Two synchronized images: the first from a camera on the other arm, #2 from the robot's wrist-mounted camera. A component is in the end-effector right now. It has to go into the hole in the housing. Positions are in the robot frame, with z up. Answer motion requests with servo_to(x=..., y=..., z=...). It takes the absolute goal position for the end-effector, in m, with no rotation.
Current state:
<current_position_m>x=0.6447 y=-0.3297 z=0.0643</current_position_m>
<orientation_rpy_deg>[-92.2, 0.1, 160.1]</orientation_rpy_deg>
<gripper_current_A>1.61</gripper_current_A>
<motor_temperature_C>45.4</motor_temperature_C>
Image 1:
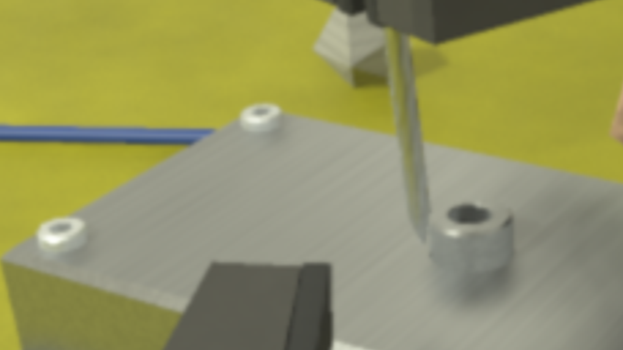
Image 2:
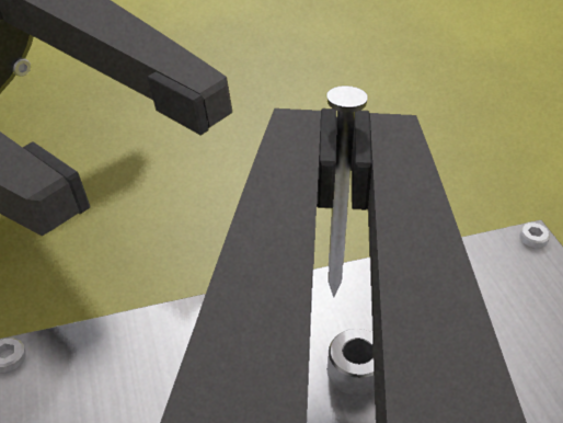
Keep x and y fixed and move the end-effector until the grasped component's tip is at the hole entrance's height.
servo_to(x=0.6447, y=-0.3297, z=0.0630)
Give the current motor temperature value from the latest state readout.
45.4 C
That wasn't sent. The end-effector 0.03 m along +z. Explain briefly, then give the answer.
Now at x=0.6447 y=-0.3297 z=0.0643
Move by x=0.0000 y=0.0000 z=0.0300
x: 0.6447 + 0.0000 = 0.6447
y: -0.3297 + 0.0000 = -0.3297
z: 0.0643 + 0.0300 = 0.0943
So: servo_to(x=0.6447, y=-0.3297, z=0.0943)
